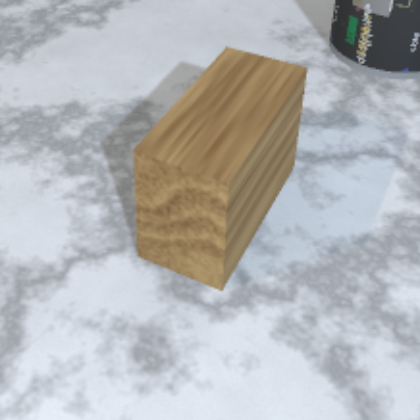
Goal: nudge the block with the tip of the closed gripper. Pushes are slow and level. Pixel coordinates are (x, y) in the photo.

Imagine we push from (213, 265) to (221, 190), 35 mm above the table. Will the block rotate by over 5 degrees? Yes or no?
No
